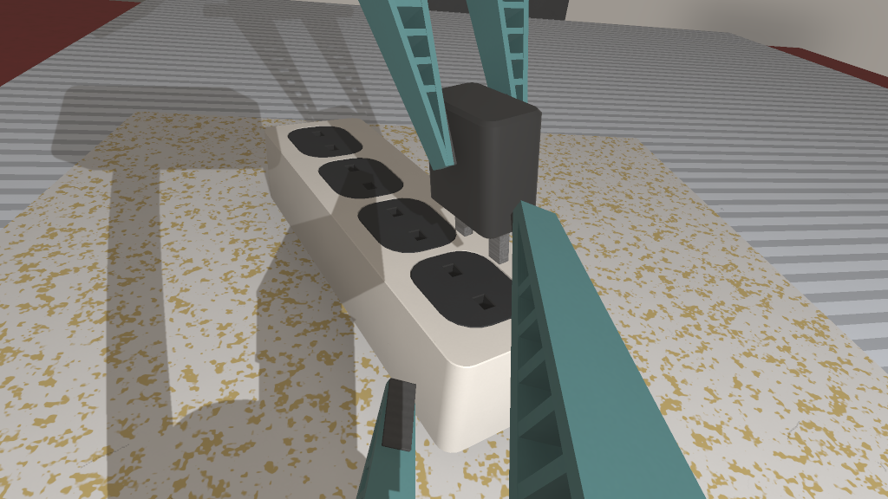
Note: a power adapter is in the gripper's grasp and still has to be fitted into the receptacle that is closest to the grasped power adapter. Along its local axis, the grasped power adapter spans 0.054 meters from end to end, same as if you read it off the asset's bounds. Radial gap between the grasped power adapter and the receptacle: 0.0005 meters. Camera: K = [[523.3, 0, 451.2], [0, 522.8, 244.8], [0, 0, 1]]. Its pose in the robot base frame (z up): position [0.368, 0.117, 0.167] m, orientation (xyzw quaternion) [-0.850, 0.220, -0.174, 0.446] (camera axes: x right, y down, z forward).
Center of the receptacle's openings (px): [468, 285]
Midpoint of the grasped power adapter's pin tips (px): [480, 245]
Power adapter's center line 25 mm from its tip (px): [480, 184]
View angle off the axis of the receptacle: 53 degrees
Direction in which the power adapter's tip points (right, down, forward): [0.03, 0.83, 0.55]
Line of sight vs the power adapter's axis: 57 degrees
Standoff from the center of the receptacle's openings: 19 mm
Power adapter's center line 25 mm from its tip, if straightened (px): [490, 184]
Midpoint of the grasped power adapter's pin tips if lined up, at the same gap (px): [474, 243]
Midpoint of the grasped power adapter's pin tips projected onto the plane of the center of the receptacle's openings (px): [474, 286]

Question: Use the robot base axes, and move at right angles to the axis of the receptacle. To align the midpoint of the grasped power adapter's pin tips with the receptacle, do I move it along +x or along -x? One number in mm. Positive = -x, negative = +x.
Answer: 2

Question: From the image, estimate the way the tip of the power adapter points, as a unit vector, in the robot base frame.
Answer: [0.11, -0.06, -0.99]

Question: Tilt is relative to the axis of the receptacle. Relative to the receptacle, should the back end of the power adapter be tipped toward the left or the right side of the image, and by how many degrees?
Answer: Toward the right side, 7 degrees

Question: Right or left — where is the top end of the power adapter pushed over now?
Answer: It is pushed over to the left.

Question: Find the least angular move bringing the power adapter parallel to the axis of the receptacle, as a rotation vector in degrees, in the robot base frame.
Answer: [4, 7, 0]

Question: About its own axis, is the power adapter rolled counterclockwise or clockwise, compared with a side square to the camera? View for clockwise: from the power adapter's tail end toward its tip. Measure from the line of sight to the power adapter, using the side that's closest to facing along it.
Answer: Counterclockwise

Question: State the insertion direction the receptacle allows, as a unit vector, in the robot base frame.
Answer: [0.00, 0.00, -1.00]
